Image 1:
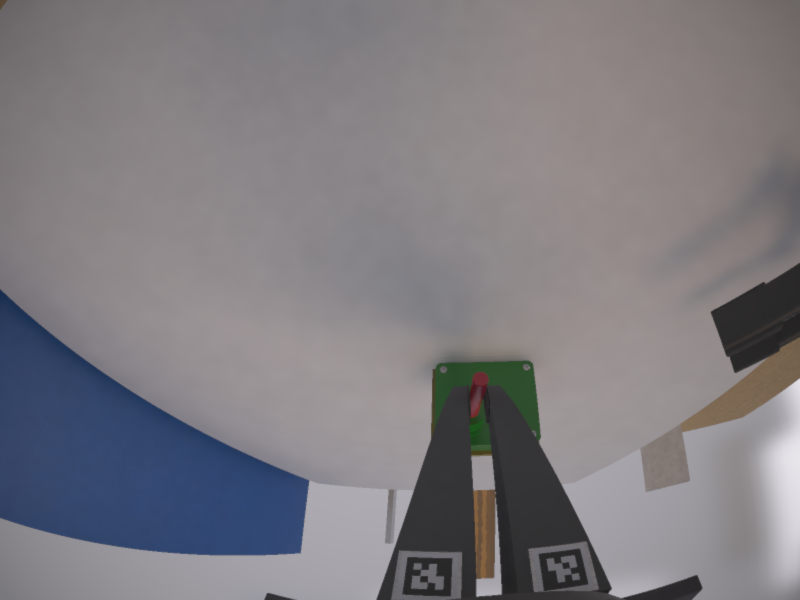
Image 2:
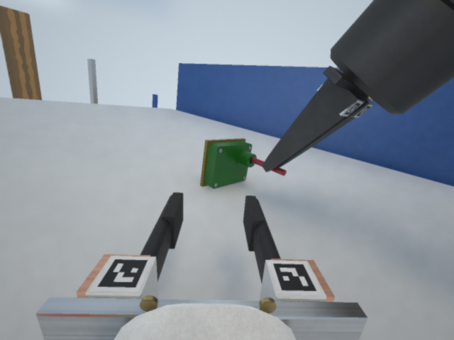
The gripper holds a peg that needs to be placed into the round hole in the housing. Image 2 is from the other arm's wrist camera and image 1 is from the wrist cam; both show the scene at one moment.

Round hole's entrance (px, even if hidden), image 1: (469, 409)
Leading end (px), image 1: (472, 411)
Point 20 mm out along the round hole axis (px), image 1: (471, 398)
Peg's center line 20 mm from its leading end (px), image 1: (475, 400)
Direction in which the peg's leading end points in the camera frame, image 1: [0.10, 0.58, 0.81]
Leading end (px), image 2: (253, 160)
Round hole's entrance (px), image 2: (252, 160)
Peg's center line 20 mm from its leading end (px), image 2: (265, 165)
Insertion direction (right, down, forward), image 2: [-0.68, -0.34, 0.65]
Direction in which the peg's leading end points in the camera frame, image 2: [-0.67, -0.34, 0.66]
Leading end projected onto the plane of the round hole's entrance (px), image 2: (251, 159)
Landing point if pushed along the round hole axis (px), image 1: (471, 413)
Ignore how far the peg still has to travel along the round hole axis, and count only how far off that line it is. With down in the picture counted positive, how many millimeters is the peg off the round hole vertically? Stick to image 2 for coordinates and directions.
-1.6 mm
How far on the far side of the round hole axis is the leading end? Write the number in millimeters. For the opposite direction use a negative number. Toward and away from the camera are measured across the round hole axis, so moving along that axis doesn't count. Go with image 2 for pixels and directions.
-1.8
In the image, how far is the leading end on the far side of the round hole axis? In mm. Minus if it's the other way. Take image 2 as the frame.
-1.8
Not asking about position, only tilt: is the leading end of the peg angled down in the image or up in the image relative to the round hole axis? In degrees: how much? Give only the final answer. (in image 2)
0°
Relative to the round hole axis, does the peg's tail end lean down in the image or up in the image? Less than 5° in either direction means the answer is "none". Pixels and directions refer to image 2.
none
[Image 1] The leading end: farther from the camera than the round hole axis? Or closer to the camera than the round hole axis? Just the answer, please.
Closer
